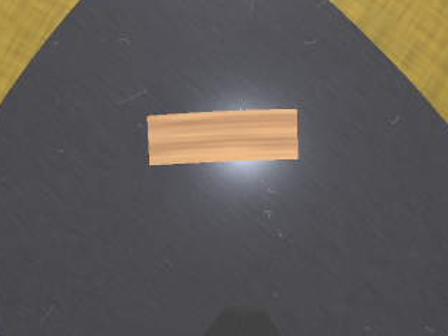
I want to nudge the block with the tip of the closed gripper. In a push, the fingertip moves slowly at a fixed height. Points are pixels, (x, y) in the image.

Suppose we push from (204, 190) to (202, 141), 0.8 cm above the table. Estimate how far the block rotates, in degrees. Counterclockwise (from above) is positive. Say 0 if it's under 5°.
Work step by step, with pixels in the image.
In the image, it goes mostly up.
The center of mass is at (222, 136).
The push's line passes left of the center of mass.
Pushing up, left of the center of mass, turns it clockwise.
Answer: -19
